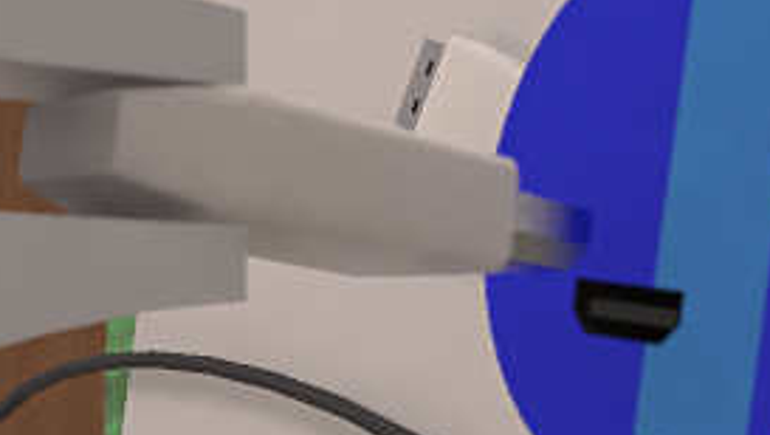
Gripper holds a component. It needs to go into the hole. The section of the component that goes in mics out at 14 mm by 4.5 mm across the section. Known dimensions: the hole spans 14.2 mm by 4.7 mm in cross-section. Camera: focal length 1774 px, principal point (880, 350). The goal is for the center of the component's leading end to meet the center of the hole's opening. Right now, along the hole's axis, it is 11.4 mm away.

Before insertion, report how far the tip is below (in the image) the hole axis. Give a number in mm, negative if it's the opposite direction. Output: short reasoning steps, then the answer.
Tip at (531, 243), hole at (625, 311)
Gap along the axis ≈ 11.4 mm
Pushed straight in, it lands at (645, 261)
Its miss has a component of 52.4 px toward the top of the picture
Scale that way ≈ 12.22 px/mm
Offset = 52.4 / 12.22 = 4.3 mm
So: -4.3

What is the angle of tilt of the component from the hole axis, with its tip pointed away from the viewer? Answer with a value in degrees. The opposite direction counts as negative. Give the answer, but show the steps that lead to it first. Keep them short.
If it were straight, the component would be seen about 54° from end-on
It's seen about 52° from end-on
Its back end leans 54 - 52 = 2° toward the viewer, so its tip points away from the viewer
So: 2

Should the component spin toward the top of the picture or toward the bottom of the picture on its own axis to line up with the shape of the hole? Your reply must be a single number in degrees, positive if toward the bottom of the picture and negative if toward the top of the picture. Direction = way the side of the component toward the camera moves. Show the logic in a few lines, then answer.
Across its tip, its midline runs from (528, 272) to (534, 215)
Matched to the hole, that would run from (526, 272) to (536, 215)
So it's rolled about 6° toward the top of the picture
So: 6

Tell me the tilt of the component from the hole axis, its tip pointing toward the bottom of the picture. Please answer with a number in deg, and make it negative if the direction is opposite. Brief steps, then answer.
Tip at (531, 243)
30 mm back along its center line: (165, 159)
If it were straight, that would be at (151, 184)
The difference has a component of 26.3 px toward the top of the picture
At about 15.61 px/mm, that's 26.3 / 15.61 = 1.7 mm
Its back end leans asin(1.7 / 30) = 3° that way, so its tip points toward the bottom of the picture
So: 3

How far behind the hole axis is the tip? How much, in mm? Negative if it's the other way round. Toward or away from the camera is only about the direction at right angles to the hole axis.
-1.7
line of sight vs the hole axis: 51 degrees
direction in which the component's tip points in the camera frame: [0.63, 0.13, 0.76]
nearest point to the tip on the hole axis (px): (511, 297)
